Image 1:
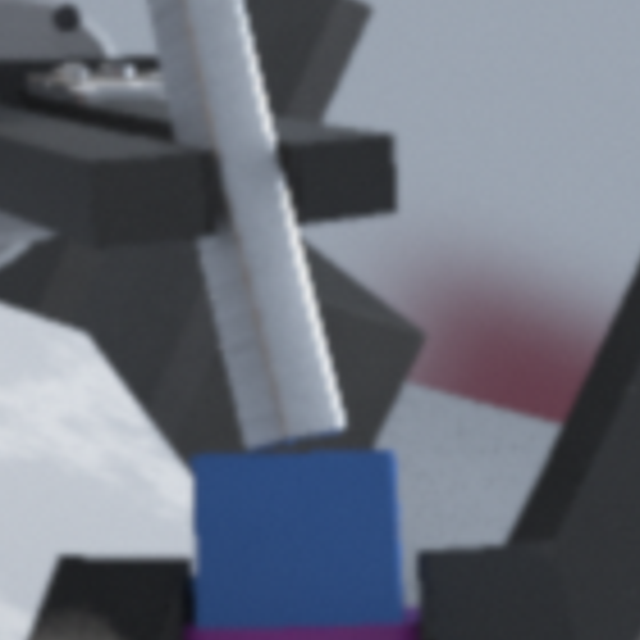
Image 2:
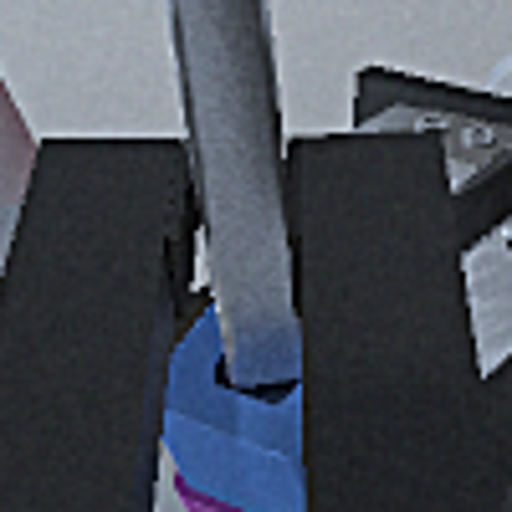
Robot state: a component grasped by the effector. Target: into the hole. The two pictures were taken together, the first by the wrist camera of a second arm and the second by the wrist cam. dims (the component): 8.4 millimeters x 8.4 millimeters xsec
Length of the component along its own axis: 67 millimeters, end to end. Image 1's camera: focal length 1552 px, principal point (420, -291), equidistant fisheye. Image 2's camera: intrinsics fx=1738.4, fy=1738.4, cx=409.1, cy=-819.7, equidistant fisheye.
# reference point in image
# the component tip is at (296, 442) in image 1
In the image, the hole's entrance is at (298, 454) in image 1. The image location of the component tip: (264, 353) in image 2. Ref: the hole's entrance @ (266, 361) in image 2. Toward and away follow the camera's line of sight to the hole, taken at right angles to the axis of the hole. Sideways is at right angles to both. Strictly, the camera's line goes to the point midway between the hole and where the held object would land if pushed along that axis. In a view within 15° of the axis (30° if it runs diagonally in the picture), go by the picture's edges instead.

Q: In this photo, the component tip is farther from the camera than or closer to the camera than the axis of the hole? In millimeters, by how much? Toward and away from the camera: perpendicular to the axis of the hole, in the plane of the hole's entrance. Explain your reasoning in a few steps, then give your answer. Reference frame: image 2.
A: Image 2: tip at (264, 353), hole at (266, 361)
Image 1: tip at (296, 442), hole at (298, 454)
Let g be the gap along the axis, d the offset away from image 2's camera, and s the offset to the right in image 2
s ≈ 0.2 mm
In image 2 it looks 0.9 mm out along the axis: 0.62 g + 0.78 d = 0.9
In image 1 it looks 1.4 mm out along the axis: 1.0 g + 0.01 d + 0.01 s = 1.4
Solving: g = 1.4 mm, d = 0.0 mm
Final answer: 0.0 mm
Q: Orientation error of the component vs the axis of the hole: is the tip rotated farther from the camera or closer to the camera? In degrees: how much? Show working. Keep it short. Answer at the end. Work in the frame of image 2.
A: If it were straight, the component would be seen about 39° from end-on
It's seen about 31° from end-on
Its back end leans 39 - 31 = 8° closer to the camera, so its tip points farther from the camera
Final answer: 8° farther
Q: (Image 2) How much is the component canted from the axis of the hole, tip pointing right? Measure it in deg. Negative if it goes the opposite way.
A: -7
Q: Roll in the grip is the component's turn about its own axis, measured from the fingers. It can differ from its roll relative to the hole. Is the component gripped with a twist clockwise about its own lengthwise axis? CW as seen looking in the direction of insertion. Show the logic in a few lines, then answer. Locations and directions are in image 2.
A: Across its tip, its midline runs from (229, 358) to (299, 347)
Square in the fingers, that would run from (229, 354) to (300, 352)
So it's rolled about 10° counterclockwise
Final answer: No
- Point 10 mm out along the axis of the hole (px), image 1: (294, 366)
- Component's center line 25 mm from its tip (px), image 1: (244, 228)
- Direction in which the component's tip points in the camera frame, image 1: [0.25, 0.85, -0.46]
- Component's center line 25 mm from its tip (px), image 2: (246, 229)
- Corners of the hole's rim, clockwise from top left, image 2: (252, 317), (326, 343), (280, 407), (206, 378)
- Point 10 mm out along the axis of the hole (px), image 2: (243, 309)
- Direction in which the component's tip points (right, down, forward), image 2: [0.01, 0.93, 0.36]
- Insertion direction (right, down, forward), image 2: [0.19, 0.95, 0.26]
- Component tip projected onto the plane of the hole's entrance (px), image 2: (267, 360)
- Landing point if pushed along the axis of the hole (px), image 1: (297, 454)
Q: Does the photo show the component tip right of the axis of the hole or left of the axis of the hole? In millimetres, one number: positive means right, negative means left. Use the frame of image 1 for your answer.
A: -0.1
